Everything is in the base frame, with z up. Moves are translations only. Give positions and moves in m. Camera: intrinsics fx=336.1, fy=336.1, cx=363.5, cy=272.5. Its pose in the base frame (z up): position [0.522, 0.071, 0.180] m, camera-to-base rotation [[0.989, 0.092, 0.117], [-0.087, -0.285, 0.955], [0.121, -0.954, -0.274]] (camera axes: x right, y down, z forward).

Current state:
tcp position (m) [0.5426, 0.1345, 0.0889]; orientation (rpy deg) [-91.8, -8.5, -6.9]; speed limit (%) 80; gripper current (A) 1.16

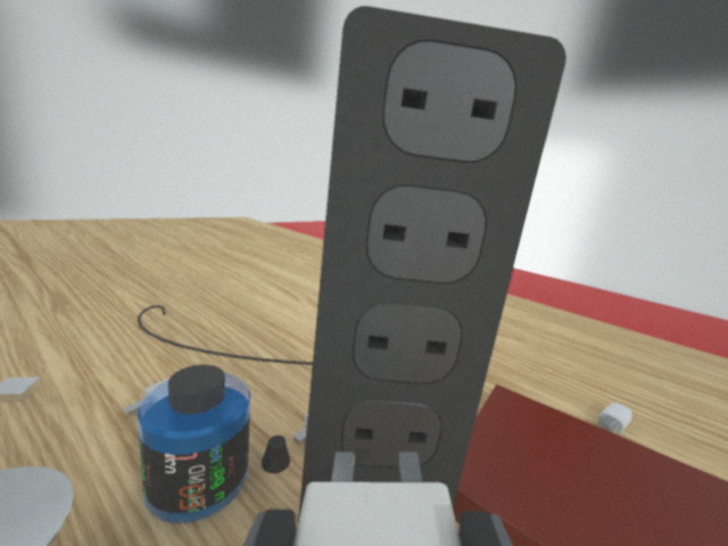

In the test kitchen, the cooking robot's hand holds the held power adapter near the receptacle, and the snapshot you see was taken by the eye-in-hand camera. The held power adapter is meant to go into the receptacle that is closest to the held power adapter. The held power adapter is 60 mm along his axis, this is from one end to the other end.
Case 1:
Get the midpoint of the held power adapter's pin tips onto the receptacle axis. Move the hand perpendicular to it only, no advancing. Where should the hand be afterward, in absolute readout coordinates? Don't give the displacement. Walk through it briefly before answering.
Now at [0.5426, 0.1345, 0.0889]
Move by [0.0085, -0.0003, -0.0065]
x: 0.5426 + 0.0085 = 0.5511
y: 0.1345 - 0.0003 = 0.1342
z: 0.0889 - 0.0065 = 0.0824
So: [0.5511, 0.1342, 0.0824]
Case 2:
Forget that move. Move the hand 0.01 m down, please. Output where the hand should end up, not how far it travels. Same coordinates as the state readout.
[0.5426, 0.1345, 0.0789]
